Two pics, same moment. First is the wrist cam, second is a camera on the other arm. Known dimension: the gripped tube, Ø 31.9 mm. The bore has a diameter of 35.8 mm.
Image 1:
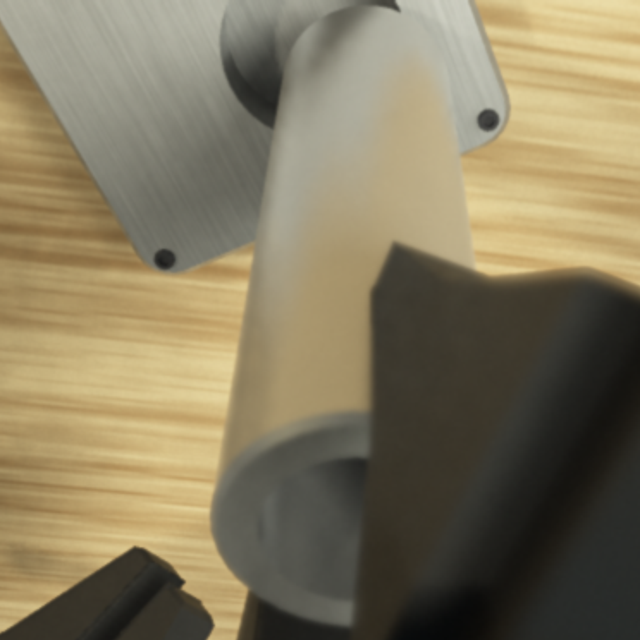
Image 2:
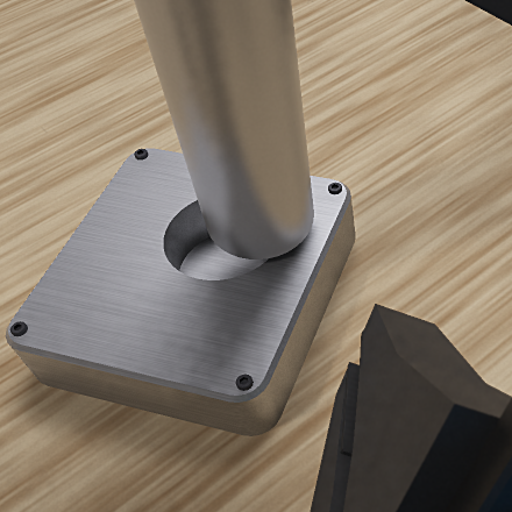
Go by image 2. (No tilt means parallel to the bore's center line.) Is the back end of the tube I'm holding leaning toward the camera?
Yes.

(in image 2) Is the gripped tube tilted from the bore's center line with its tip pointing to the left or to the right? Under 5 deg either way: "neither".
neither

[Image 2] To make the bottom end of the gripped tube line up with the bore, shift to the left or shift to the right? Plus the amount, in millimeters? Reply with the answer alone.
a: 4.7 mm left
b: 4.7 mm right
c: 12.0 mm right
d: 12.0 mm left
d

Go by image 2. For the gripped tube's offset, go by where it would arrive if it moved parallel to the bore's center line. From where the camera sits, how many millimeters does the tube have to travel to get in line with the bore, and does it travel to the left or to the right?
12.0 mm, to the left

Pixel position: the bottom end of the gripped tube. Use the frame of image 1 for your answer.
(365, 89)

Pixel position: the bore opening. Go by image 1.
(313, 48)

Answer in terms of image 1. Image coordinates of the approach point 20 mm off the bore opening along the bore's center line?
(313, 76)

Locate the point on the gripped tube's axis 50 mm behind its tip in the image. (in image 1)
(364, 216)

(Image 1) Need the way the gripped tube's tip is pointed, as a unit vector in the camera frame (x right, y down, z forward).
[0.01, -0.63, 0.78]

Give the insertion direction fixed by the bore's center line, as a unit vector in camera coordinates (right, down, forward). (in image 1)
[-0.03, -0.54, 0.84]

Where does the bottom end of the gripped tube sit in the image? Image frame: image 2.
(260, 215)

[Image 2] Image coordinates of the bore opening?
(223, 234)

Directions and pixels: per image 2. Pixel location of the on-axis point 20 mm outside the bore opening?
(206, 183)

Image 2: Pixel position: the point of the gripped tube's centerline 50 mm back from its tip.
(231, 79)

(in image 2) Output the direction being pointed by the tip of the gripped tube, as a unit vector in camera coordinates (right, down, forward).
[-0.01, 0.48, 0.88]

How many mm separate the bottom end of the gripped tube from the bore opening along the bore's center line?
4.1 mm

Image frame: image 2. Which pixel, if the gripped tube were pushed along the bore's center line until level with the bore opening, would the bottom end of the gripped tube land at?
(262, 225)

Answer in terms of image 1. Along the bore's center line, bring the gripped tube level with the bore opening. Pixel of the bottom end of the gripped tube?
(364, 83)

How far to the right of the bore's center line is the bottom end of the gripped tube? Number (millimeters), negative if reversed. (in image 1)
9.9
